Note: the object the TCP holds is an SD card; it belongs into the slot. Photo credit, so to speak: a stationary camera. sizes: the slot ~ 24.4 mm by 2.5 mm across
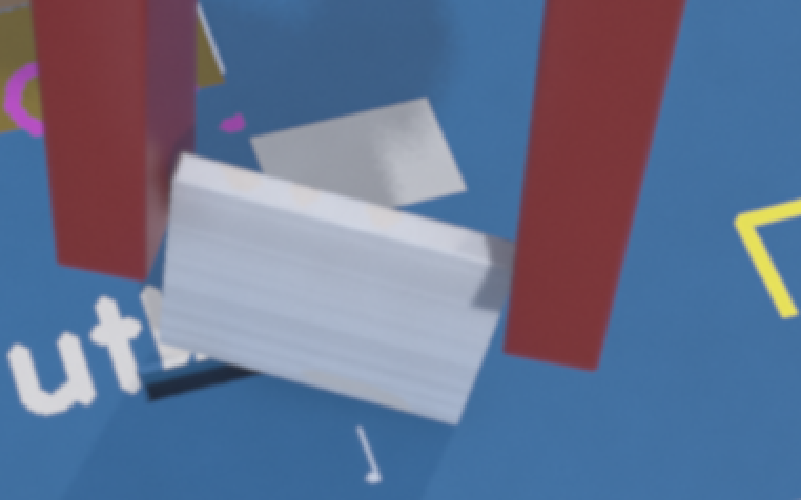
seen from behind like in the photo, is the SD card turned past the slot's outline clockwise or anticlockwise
clockwise

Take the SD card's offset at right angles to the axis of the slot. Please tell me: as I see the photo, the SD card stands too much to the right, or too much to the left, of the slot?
Too much to the right

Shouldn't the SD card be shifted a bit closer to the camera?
No

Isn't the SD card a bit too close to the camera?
Yes

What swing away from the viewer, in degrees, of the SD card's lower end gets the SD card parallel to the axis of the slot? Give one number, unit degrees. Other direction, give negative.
-11

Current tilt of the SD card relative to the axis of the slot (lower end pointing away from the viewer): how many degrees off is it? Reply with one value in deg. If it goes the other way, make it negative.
11

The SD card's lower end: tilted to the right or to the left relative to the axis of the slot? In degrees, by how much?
2° left

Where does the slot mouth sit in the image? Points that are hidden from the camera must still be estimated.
(294,347)

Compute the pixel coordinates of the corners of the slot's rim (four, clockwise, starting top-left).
(141,371), (433,298), (444,324), (150,398)

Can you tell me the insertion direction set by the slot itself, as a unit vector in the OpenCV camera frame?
[-0.05, 0.66, 0.75]

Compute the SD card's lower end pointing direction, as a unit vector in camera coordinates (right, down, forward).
[-0.06, 0.50, 0.87]

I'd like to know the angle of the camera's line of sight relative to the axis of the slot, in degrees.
32

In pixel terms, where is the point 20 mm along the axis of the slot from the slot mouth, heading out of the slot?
(309,202)

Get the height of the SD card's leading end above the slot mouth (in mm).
1.1

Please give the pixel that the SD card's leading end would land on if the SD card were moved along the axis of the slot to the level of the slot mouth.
(309,379)

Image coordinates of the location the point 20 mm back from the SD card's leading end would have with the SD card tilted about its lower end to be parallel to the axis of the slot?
(326,227)

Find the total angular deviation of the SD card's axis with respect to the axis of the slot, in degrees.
11
